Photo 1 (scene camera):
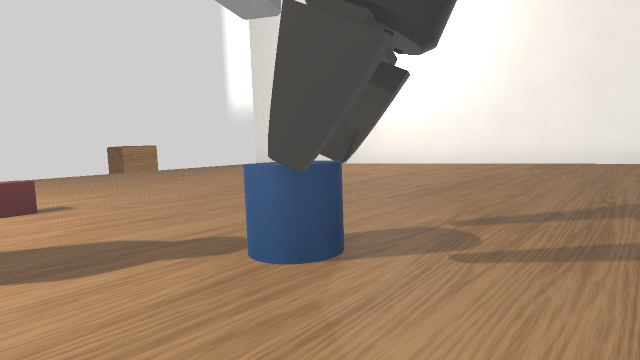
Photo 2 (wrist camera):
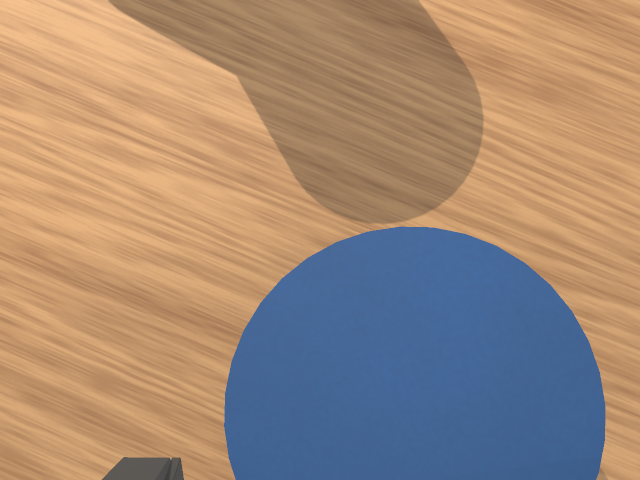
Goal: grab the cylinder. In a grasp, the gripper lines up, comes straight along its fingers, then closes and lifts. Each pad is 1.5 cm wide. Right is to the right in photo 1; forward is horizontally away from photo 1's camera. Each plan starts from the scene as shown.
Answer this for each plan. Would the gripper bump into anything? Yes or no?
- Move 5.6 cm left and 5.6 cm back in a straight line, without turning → Yes
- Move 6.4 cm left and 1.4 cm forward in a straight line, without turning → No
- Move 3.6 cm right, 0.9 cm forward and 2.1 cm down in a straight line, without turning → No
